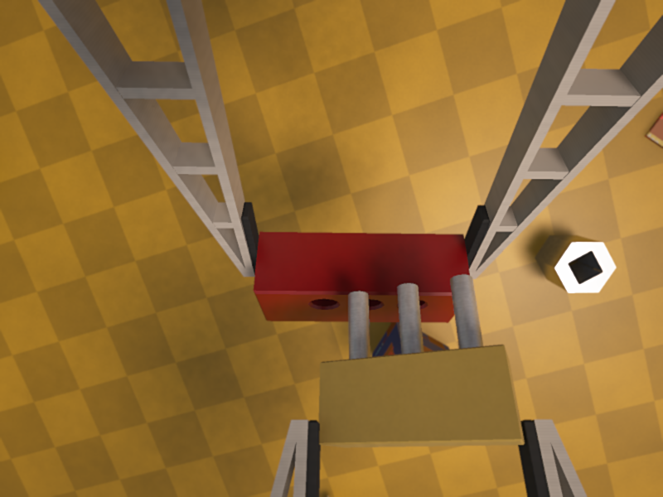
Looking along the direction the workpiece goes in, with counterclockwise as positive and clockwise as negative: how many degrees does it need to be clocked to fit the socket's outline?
-24.6°
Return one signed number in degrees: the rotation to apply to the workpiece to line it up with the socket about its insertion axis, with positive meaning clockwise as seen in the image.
24.6
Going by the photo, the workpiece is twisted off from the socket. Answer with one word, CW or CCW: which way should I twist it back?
CW
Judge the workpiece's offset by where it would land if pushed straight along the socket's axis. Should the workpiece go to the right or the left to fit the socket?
It should go to the left.
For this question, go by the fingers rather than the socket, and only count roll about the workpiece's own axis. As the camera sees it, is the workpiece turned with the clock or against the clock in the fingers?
against
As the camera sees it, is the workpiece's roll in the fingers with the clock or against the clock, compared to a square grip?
against the clock
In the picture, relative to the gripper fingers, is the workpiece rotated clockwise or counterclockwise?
It's rotated counterclockwise.
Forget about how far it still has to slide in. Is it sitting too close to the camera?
Yes
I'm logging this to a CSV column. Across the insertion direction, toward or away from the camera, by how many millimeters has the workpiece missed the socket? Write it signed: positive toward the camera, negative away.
18.4
